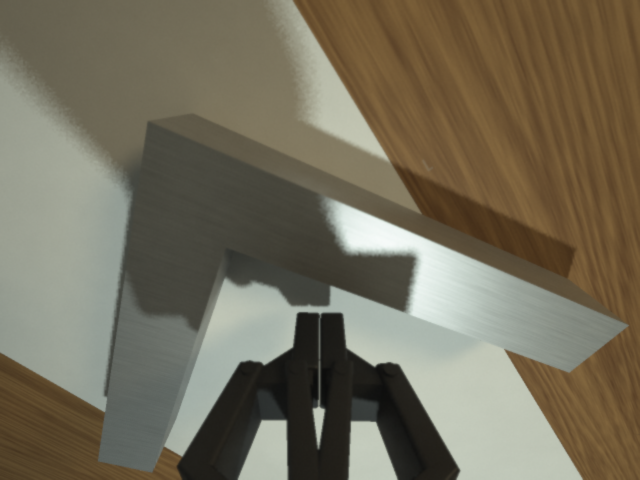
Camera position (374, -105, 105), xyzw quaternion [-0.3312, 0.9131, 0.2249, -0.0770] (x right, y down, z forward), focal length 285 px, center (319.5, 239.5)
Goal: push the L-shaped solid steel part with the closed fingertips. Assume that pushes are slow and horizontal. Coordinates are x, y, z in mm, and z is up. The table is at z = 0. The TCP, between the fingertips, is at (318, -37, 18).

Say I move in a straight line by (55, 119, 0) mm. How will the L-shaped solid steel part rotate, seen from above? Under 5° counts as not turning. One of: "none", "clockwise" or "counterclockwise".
clockwise

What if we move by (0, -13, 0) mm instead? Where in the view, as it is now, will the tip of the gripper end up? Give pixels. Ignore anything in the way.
(339, 314)

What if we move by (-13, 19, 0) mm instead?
(314, 370)

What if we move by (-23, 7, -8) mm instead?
(347, 351)

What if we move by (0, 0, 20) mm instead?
(319, 375)

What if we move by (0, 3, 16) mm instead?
(313, 369)
